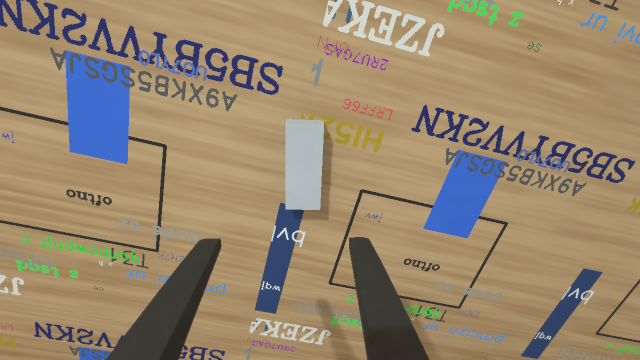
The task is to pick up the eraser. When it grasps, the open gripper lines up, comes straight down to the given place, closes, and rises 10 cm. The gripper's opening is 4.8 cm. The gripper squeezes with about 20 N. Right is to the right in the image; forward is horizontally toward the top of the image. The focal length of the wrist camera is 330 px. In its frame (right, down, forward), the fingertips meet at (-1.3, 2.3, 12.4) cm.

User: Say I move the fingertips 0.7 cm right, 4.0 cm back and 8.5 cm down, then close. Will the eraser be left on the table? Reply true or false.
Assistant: true

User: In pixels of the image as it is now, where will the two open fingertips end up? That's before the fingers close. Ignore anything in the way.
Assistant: (271, 218) and (344, 217)

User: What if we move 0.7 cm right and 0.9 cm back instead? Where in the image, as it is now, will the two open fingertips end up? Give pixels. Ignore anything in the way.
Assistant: (242, 261) and (366, 260)

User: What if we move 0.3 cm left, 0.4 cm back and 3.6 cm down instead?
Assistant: (234, 206) and (334, 205)

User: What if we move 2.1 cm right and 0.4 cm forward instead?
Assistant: (276, 232) and (404, 231)

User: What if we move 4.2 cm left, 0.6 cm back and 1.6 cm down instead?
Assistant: (133, 233) and (247, 232)

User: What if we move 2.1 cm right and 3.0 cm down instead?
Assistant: (282, 204) and (386, 203)

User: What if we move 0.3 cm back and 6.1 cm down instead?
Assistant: (249, 182) and (337, 182)

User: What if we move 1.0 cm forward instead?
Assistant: (217, 219) and (349, 218)

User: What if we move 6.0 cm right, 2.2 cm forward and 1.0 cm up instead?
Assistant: (392, 201) and (537, 200)
